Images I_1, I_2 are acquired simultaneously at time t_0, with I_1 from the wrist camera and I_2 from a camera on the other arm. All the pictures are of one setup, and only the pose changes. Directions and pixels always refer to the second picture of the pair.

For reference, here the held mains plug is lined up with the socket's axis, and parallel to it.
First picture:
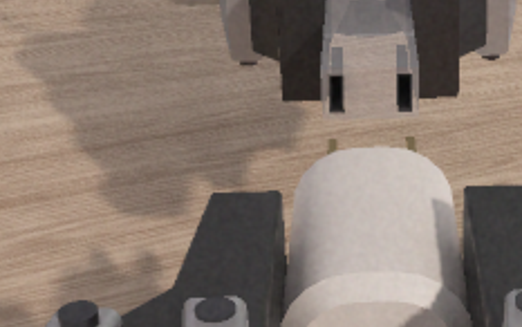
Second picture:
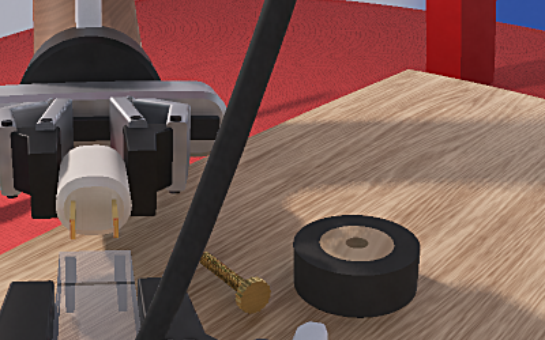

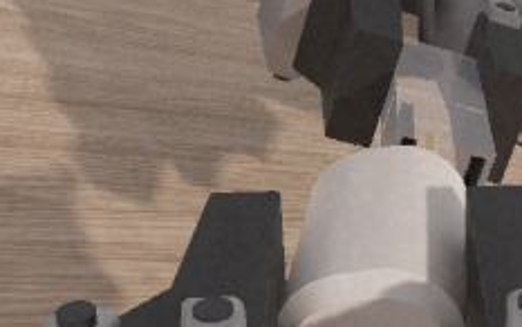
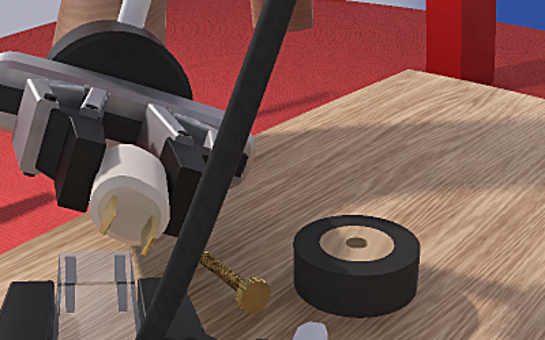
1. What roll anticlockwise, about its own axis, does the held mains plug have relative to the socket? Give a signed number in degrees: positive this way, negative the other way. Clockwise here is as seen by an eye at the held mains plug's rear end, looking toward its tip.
29
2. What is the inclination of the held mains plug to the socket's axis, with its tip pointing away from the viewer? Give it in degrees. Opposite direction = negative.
-1
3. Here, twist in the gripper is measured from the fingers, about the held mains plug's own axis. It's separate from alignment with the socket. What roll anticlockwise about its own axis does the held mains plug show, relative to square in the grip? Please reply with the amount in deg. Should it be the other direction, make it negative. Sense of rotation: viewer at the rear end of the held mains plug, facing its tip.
11
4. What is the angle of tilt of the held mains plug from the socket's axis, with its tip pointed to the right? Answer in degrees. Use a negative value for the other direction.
-4
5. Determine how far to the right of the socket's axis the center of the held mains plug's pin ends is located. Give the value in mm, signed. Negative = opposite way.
9.4
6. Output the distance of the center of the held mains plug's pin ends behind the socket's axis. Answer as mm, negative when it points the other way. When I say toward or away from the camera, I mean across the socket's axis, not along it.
-4.1
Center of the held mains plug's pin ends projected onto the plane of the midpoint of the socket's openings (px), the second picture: (130, 251)

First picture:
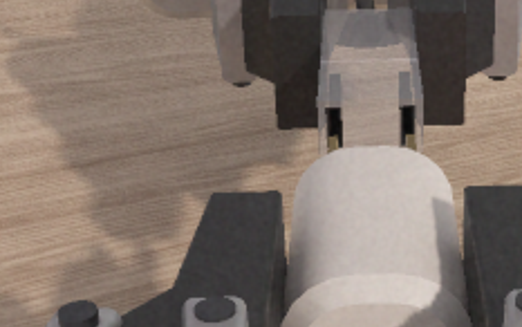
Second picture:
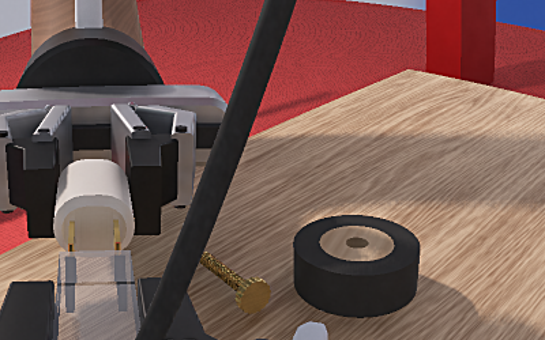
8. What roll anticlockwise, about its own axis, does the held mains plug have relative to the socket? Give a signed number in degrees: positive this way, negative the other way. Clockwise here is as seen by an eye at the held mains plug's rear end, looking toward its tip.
0
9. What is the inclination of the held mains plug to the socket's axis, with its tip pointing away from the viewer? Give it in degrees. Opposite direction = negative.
0
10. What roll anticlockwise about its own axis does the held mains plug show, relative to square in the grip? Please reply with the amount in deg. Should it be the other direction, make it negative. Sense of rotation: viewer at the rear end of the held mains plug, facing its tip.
0
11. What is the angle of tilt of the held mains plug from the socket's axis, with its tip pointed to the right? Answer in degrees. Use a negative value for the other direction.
0
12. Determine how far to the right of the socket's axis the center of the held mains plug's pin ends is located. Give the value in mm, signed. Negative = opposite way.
-0.1
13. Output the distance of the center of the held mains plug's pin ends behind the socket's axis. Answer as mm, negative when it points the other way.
0.1
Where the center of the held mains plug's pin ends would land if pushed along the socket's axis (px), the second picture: (95, 269)

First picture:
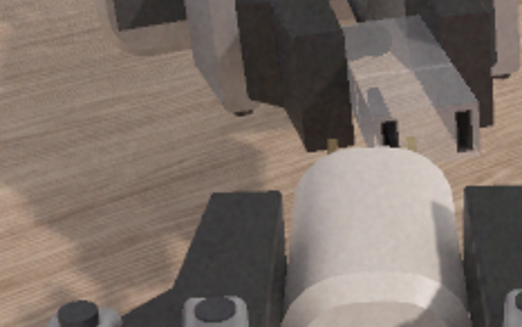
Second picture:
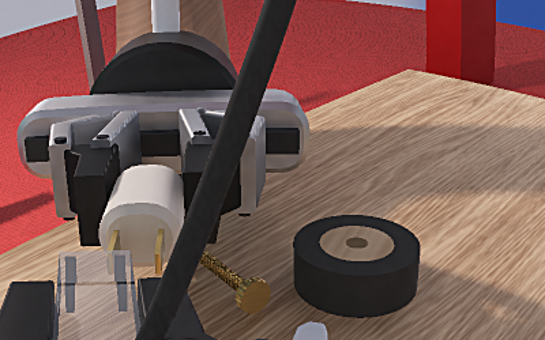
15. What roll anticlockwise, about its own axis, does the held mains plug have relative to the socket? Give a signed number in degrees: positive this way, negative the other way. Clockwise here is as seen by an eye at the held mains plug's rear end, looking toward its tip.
-4
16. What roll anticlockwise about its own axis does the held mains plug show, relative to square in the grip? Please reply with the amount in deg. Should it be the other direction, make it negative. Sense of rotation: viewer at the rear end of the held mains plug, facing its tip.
0
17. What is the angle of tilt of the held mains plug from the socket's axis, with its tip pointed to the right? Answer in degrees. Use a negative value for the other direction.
-9
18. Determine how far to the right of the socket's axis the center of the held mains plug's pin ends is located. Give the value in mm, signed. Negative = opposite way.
10.0
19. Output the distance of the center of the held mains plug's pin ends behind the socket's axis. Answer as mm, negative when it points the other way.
1.0
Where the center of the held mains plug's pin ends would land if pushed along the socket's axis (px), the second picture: (134, 269)

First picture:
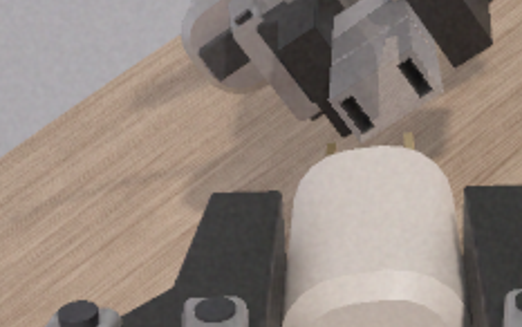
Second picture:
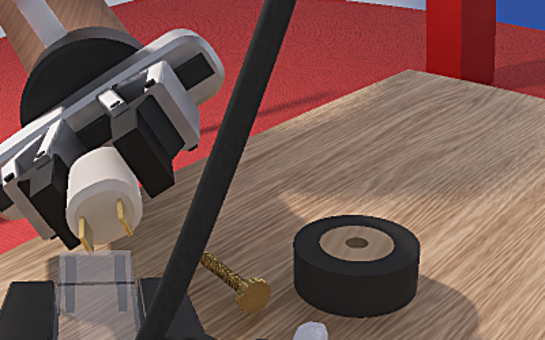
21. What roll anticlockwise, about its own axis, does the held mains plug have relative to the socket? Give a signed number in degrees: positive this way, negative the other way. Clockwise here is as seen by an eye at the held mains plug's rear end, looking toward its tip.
-26
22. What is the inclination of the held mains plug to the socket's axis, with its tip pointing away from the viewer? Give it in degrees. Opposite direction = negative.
0
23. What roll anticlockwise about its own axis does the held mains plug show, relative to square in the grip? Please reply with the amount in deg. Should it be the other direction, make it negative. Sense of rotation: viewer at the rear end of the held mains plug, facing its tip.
7
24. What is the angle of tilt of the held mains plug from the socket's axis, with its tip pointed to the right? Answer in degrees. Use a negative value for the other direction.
0
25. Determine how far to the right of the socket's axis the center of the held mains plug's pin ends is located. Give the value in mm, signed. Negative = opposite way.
3.3
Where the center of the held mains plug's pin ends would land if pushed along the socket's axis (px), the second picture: (108, 268)
